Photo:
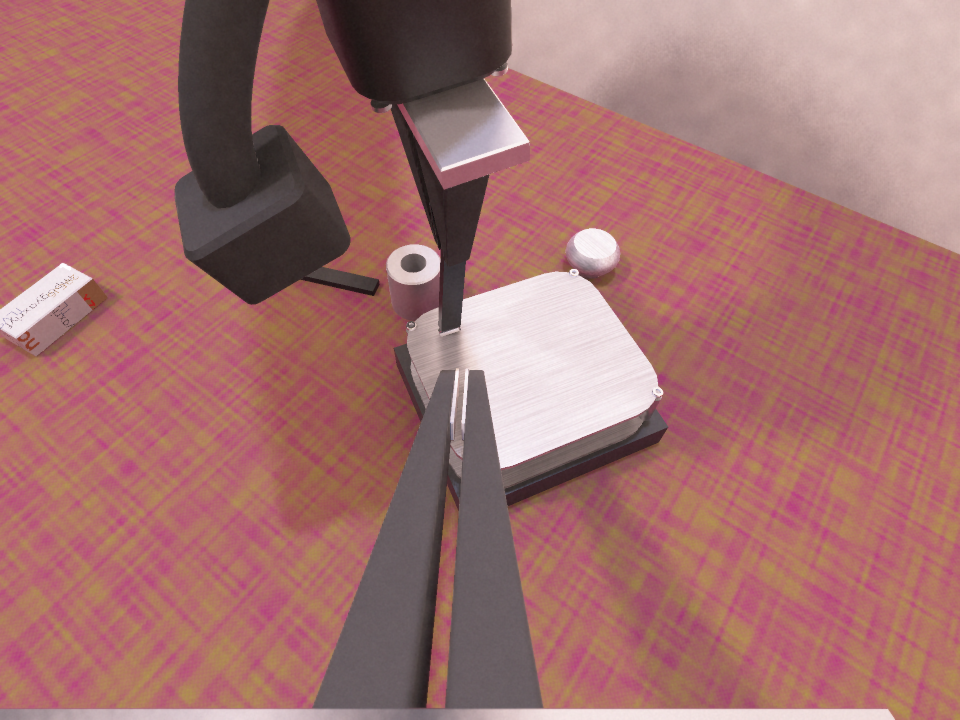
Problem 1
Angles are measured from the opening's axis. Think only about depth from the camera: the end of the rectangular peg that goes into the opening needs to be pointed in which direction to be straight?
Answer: Away from the camera
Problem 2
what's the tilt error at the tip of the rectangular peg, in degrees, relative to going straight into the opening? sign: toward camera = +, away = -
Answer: +2°
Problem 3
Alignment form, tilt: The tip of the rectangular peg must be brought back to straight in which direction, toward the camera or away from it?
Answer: The tip must be brought back 2° away from the camera.
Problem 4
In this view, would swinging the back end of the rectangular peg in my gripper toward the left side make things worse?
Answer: No
